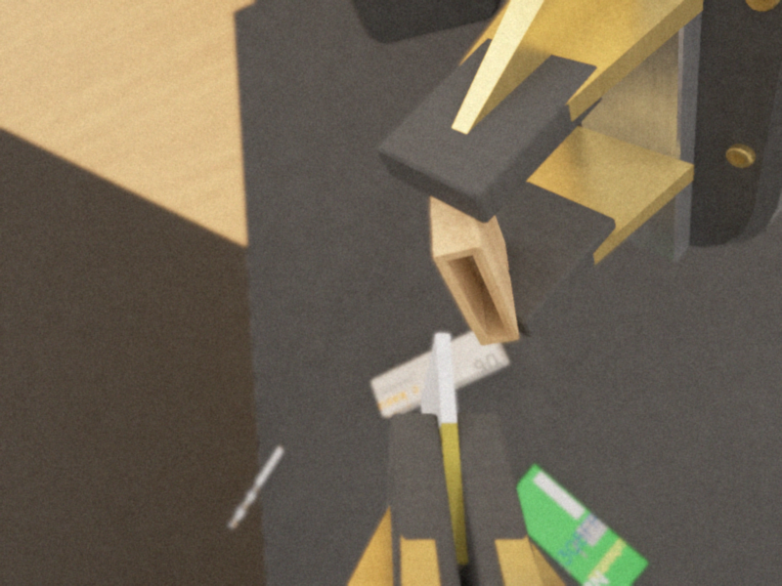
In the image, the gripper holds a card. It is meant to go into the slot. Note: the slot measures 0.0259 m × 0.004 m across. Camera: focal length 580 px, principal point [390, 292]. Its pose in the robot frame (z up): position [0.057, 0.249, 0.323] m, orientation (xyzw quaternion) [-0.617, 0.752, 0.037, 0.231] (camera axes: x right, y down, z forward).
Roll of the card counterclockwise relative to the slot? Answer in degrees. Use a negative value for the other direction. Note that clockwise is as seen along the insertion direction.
-24

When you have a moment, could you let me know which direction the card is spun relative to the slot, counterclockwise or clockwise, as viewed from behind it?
Clockwise

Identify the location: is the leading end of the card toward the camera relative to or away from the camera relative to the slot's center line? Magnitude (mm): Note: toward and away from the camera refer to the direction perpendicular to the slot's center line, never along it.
away, 7 mm

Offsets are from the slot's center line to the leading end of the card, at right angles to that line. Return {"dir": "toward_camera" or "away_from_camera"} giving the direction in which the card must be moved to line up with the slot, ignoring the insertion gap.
{"dir": "toward_camera"}

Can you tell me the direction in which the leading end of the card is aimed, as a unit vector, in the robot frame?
[0.95, 0.00, -0.30]

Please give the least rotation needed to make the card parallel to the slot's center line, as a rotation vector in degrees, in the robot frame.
[0, 1, 0]

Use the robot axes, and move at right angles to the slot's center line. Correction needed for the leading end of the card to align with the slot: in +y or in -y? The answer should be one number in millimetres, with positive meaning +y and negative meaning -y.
-10

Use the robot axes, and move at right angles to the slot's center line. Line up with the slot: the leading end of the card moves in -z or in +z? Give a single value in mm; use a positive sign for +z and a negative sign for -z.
4
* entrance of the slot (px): [480, 302]
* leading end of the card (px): [433, 368]
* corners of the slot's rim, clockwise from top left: [446, 261], [472, 254], [509, 336], [487, 340]
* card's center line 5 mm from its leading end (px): [435, 395]
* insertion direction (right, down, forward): [0.00, -0.83, 0.56]
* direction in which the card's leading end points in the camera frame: [-0.01, -0.83, 0.55]
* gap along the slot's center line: 8 mm
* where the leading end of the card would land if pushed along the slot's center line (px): [431, 327]
